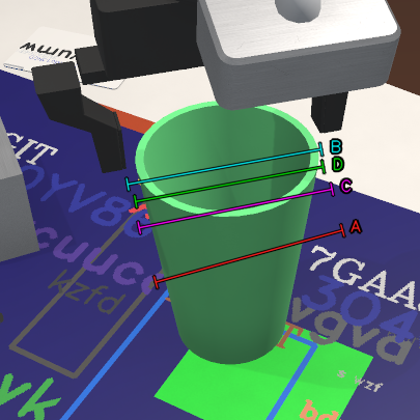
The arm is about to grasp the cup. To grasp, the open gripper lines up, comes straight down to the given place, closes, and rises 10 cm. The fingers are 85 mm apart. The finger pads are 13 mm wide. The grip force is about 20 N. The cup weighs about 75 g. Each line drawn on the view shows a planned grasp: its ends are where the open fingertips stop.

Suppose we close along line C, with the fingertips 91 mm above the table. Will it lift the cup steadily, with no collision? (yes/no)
yes
